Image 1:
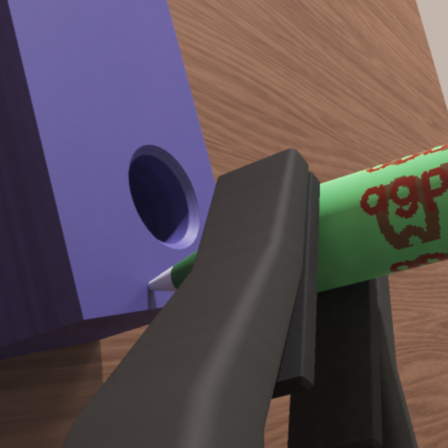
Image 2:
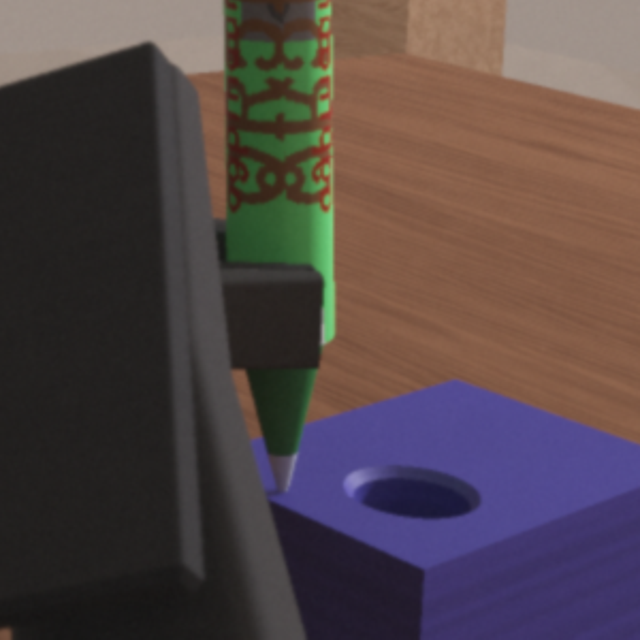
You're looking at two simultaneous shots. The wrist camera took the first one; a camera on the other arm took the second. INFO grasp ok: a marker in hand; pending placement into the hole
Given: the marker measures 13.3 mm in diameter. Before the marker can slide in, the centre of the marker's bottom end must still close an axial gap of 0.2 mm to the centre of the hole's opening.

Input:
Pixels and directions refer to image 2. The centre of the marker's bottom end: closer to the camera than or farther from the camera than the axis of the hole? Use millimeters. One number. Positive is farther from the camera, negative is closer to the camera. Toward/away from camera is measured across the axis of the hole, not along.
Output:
-4.6

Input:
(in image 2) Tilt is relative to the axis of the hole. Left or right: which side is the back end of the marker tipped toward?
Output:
Left
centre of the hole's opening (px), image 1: [166, 196]
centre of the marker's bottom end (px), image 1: [151, 286]
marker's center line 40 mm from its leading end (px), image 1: [407, 213]
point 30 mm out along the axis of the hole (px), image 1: [333, 131]
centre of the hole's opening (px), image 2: [412, 491]
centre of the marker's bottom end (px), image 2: [282, 490]
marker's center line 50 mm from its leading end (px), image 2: [277, 103]
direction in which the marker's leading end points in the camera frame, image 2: [0.02, 0.99, 0.10]
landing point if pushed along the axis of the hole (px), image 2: [282, 491]
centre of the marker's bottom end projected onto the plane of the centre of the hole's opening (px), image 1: [150, 286]
